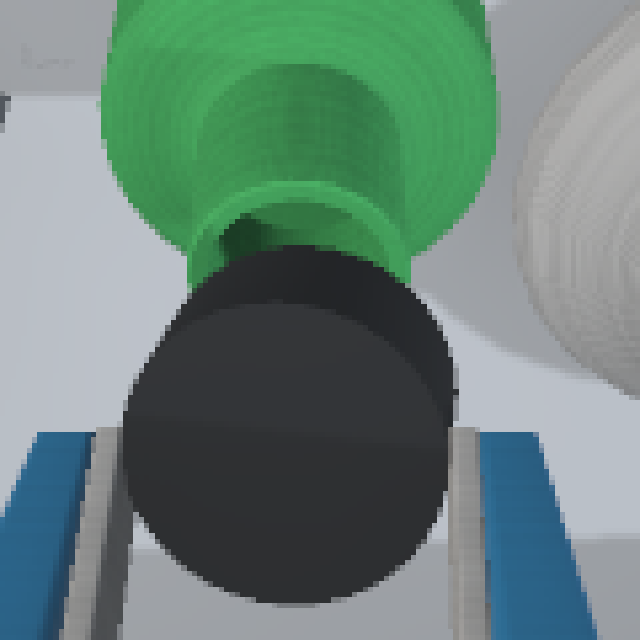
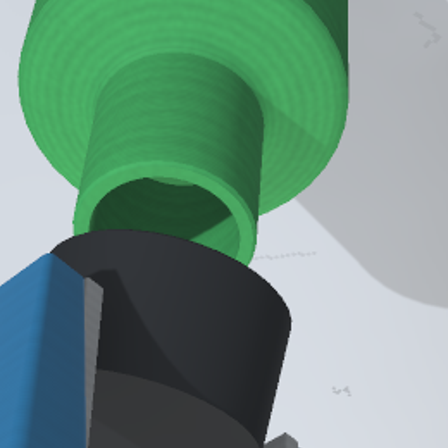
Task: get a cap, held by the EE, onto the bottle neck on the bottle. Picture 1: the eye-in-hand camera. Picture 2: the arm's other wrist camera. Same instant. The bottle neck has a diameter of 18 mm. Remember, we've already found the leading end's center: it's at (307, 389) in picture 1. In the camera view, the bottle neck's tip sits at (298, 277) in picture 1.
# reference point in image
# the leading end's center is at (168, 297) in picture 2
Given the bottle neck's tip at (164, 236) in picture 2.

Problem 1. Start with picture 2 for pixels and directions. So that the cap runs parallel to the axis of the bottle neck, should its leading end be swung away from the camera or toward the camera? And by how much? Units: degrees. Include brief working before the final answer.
Leading end at (168, 297)
10 mm back along its center line: (141, 395)
If it were straight, that would be at (158, 378)
The difference has a component of 24.7 px away from the camera
At about 7.72 px/mm, that's 24.7 / 7.72 = 3.2 mm
Its rear end leans asin(3.2 / 10) = 19° that way, so its leading end points toward the camera
Answer: away, 19 degrees
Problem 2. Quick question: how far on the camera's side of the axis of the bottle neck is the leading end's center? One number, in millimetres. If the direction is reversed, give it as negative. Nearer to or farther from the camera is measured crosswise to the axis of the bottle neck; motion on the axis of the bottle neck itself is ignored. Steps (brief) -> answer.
Picture 2: leading end at (168, 297), bottle neck at (164, 236)
Picture 1: leading end at (307, 389), bottle neck at (298, 277)
Let g be the gap along the axis, d the offset away from picture 2's camera, and s the offset to the right in picture 2
s ≈ 1.1 mm
In picture 2 it looks 5.3 mm out along the axis: 0.66 g + 0.75 d = 5.3
In picture 1 it looks 8.4 mm out along the axis: 0.6 g - 0.58 d + 0.55 s = 8.4
Solving: g = 10.7 mm, d = -2.4 mm
Answer: 2.4
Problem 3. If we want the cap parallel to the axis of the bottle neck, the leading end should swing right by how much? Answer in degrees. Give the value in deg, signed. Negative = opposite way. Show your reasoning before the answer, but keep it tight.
Leading end at (168, 297)
10 mm back along its center line: (141, 395)
If it were straight, that would be at (158, 378)
The difference has a component of 14.8 px left
At about 11.57 px/mm, that's 14.8 / 11.57 = 1.3 mm
Its rear end leans asin(1.3 / 10) = 7° that way, so its leading end points right
Answer: -7
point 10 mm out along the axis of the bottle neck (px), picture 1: (297, 357)
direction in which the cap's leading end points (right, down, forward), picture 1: [0.09, -0.42, 0.90]
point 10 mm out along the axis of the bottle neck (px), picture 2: (154, 308)
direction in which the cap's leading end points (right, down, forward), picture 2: [0.22, -0.89, 0.40]
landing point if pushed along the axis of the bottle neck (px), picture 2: (178, 220)
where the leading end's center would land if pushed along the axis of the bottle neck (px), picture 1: (308, 302)
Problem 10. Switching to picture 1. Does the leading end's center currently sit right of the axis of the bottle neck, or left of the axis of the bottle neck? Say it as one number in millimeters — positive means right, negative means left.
0.8
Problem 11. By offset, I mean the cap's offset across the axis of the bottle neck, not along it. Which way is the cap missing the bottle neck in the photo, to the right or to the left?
It's missing it to the right.
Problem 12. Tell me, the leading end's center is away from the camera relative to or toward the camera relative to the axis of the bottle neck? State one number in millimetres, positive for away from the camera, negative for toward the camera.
2.5
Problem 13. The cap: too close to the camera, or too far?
Too far
